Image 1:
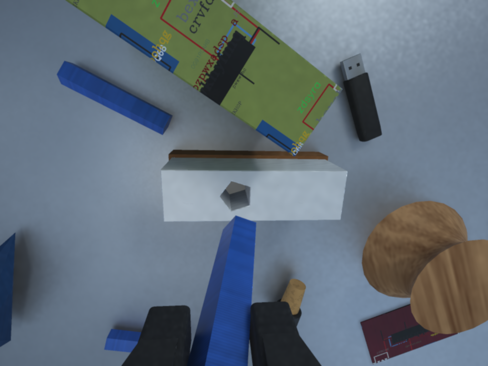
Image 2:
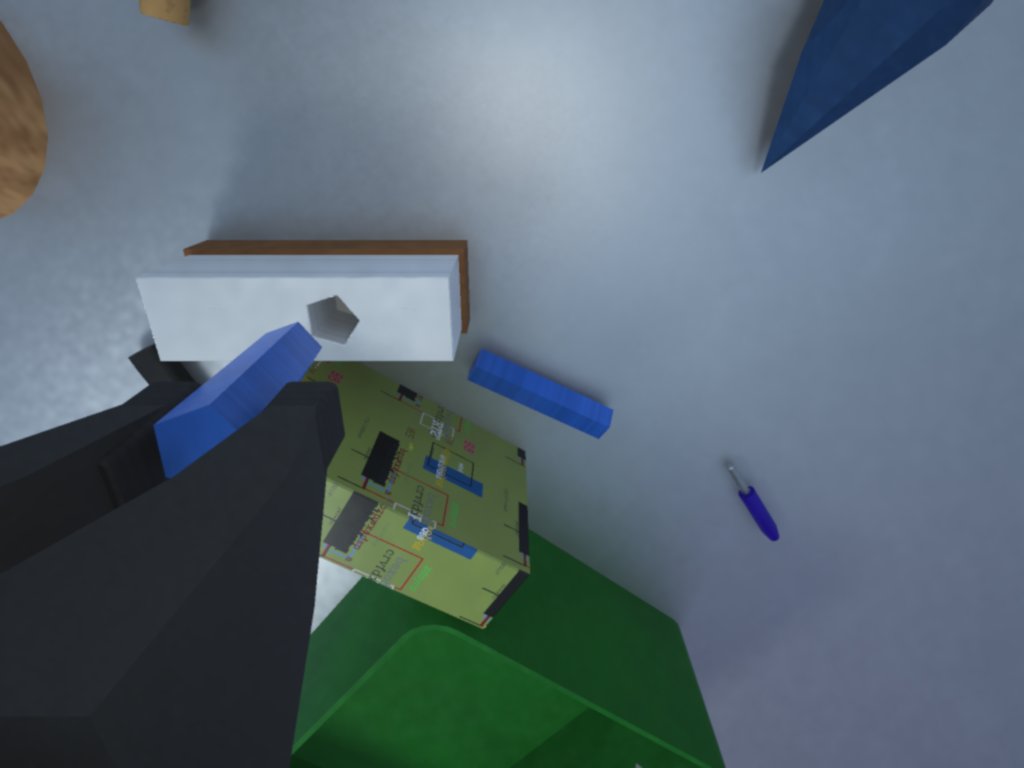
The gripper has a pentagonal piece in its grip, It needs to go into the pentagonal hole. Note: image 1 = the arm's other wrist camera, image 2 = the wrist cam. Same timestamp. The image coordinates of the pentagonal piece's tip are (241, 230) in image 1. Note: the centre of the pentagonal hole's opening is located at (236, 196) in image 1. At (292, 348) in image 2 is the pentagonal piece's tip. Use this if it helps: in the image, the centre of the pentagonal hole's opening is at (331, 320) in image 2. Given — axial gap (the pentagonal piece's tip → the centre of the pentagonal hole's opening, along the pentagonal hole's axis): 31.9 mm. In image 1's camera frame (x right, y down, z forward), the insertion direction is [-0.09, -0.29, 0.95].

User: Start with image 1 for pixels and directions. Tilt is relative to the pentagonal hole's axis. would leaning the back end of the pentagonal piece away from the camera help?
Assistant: no

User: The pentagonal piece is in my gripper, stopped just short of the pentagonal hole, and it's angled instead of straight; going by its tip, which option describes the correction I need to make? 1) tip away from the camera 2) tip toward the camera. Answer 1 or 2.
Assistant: 1

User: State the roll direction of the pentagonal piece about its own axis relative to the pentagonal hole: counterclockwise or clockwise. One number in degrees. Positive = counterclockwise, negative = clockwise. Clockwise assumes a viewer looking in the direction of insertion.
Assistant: 0

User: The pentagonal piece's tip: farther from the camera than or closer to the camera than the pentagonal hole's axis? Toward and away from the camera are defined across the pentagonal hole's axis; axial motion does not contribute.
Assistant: Farther

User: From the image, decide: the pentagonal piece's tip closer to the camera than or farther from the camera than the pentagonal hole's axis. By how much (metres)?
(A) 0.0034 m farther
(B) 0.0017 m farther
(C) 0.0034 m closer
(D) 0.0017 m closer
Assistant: A
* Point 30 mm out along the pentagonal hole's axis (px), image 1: (240, 221)
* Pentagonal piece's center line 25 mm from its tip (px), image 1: (234, 275)
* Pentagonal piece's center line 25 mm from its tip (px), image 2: (267, 376)
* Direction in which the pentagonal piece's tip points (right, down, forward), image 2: [-0.15, -0.31, 0.94]
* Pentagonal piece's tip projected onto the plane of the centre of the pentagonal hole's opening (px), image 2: (329, 310)
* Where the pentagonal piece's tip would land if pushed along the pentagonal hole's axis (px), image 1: (236, 202)

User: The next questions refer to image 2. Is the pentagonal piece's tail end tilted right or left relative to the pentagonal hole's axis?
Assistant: Right

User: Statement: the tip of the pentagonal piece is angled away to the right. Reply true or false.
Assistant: false
